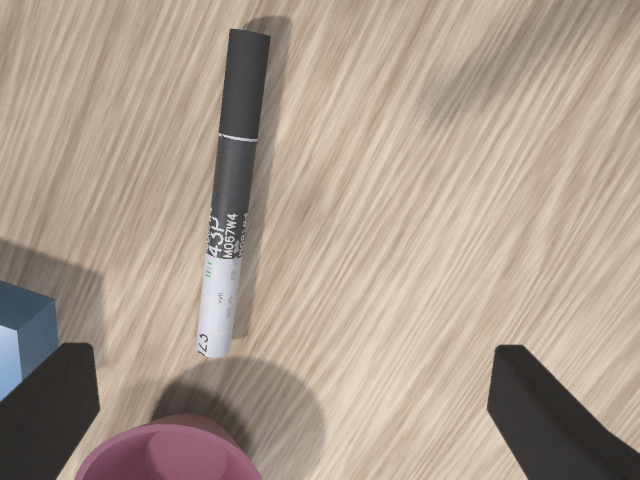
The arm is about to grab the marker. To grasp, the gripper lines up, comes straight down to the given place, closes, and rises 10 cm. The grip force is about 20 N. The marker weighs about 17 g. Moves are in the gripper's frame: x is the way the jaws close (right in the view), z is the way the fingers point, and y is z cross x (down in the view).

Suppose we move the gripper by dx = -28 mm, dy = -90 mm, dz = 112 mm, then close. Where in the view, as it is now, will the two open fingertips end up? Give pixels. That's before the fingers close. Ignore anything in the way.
(113, 4) and (341, 11)

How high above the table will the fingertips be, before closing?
12 mm

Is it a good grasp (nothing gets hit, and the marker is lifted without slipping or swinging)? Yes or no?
No

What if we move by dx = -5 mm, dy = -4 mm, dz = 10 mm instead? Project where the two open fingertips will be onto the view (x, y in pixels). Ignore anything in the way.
(90, 340) and (456, 342)

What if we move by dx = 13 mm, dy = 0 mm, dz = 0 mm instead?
(160, 378) and (548, 378)

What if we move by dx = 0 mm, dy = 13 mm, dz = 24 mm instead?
(136, 370) and (453, 371)
